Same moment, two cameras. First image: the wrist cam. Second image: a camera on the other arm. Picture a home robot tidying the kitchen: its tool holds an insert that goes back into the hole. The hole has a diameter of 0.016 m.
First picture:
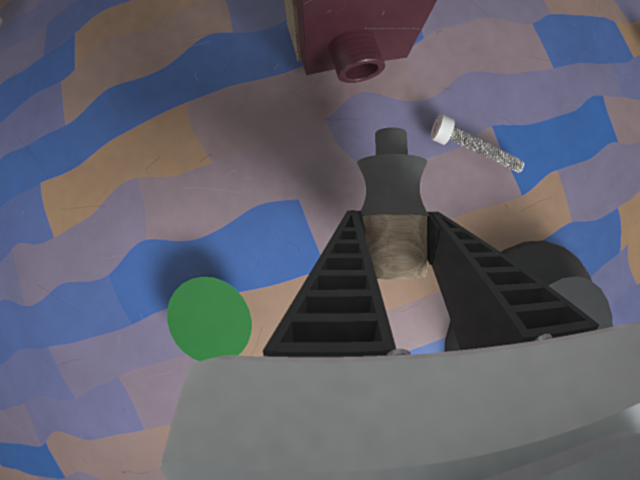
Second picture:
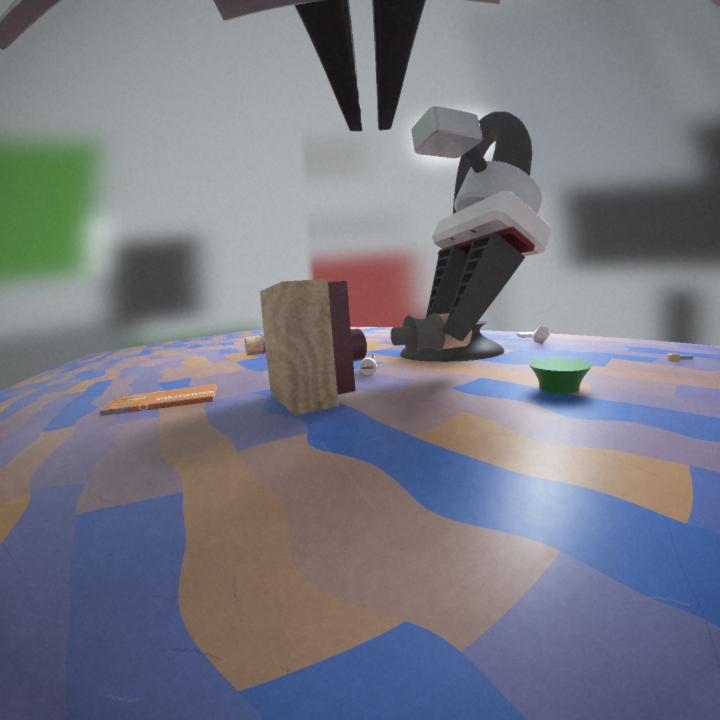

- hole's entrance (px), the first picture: [361, 72]
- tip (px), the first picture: [390, 132]
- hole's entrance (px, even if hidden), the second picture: [359, 344]
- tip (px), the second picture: [393, 336]
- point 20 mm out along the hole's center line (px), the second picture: [383, 341]
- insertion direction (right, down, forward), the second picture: [-0.88, 0.14, -0.46]
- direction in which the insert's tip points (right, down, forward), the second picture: [-0.96, 0.13, -0.23]
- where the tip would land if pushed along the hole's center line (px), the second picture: [356, 341]
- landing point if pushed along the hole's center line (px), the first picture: [370, 69]

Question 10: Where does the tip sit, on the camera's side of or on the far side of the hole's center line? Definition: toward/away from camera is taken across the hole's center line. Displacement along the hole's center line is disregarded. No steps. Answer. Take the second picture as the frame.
far side

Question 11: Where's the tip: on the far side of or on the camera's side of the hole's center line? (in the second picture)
far side

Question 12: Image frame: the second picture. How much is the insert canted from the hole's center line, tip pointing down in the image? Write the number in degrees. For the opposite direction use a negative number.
-0.8

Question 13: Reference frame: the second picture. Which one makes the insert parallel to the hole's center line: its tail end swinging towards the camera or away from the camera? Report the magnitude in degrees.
away, 14.2°

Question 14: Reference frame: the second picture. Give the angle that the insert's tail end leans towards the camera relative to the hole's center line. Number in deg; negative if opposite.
+14.2

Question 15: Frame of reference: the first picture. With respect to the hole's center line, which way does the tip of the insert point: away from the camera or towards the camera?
away

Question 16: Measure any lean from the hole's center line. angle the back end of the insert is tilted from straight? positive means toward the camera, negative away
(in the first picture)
+4.9°

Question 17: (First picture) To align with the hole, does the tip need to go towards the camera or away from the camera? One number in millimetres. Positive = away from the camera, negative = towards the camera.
+1
